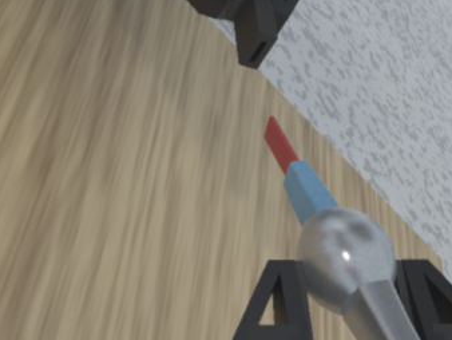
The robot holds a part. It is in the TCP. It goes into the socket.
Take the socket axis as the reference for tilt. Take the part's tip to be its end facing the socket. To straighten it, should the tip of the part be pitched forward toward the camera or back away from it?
The tip should be pitched forward toward the camera.
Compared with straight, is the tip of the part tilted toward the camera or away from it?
The tip is tilted 3° away from the camera.
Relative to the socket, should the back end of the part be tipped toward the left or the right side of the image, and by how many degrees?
Toward the left side, 15 degrees
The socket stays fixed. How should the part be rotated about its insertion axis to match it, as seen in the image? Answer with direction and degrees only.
clockwise 15 degrees
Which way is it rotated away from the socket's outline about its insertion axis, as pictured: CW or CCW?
CCW
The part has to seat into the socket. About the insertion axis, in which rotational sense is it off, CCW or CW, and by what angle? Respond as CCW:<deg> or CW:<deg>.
CCW:15
